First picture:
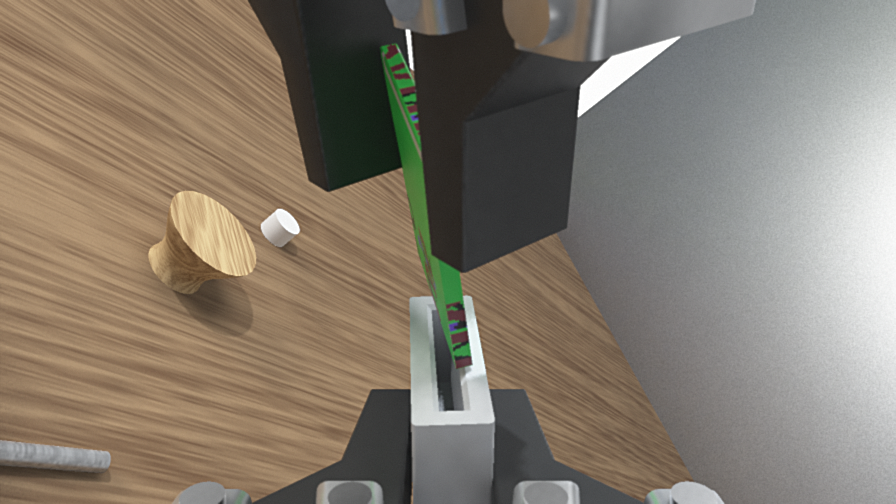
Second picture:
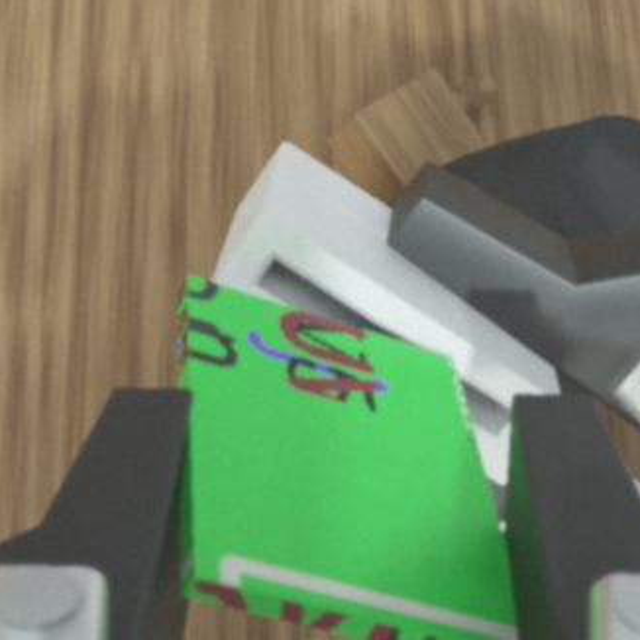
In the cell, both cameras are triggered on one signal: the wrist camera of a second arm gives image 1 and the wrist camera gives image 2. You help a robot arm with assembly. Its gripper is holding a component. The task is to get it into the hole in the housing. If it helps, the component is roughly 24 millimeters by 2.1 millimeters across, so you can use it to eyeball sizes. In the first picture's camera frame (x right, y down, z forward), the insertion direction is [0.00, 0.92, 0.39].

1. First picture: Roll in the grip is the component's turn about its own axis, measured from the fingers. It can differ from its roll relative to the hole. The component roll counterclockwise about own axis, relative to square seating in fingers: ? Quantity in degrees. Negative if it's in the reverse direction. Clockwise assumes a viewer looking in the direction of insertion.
-25
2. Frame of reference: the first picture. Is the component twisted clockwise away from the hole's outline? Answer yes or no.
No
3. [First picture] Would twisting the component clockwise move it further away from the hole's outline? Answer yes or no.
No
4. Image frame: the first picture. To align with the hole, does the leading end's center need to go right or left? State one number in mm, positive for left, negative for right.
0
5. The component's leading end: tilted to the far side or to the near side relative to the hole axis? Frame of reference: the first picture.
far side
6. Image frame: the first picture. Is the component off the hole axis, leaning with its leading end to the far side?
yes
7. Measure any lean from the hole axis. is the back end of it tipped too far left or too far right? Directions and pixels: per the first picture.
left
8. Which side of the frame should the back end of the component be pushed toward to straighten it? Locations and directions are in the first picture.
Right
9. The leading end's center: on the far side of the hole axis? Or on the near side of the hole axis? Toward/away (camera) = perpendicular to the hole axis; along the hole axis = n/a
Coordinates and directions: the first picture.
far side
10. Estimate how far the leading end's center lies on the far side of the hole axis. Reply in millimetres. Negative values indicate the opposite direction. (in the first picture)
7
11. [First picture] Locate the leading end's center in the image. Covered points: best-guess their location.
(443, 304)
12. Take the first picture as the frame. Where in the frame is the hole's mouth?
(446, 350)
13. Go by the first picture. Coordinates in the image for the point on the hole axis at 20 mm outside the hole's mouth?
(446, 202)
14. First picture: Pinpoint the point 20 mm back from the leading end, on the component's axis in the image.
(422, 179)
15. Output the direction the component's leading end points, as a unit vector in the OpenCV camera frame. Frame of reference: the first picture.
[0.12, 0.77, 0.62]
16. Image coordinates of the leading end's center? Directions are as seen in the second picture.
(319, 325)
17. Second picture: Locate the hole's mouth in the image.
(386, 352)
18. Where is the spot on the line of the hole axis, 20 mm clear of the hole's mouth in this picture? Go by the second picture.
(384, 461)
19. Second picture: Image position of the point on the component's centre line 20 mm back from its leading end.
(345, 496)
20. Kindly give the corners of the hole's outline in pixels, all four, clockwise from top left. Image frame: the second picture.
(273, 260), (516, 416), (497, 441), (254, 287)
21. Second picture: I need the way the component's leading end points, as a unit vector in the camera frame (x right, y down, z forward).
[-0.12, -0.49, 0.86]
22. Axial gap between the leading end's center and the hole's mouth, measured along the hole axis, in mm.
3 mm
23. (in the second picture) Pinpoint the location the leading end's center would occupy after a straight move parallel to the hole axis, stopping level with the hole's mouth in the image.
(321, 311)
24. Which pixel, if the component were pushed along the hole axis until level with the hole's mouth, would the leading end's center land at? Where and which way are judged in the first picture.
(443, 325)
